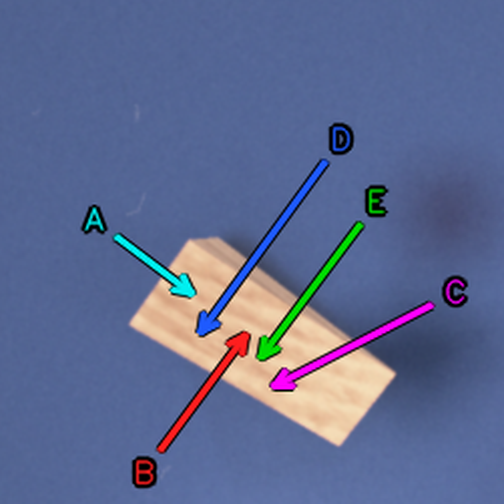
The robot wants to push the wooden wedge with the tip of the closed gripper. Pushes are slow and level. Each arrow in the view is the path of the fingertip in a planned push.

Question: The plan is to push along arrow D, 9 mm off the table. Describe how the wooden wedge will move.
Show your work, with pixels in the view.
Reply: The push goes from (324, 162) to (200, 331).
In the view, it goes mostly down.
The center of mass is at (248, 328).
The push's line passes left of the center of mass.
Pushing down, left of the center of mass, turns it counterclockwise.
Answer: It slides, and turns counterclockwise by about 55° (seen from above).
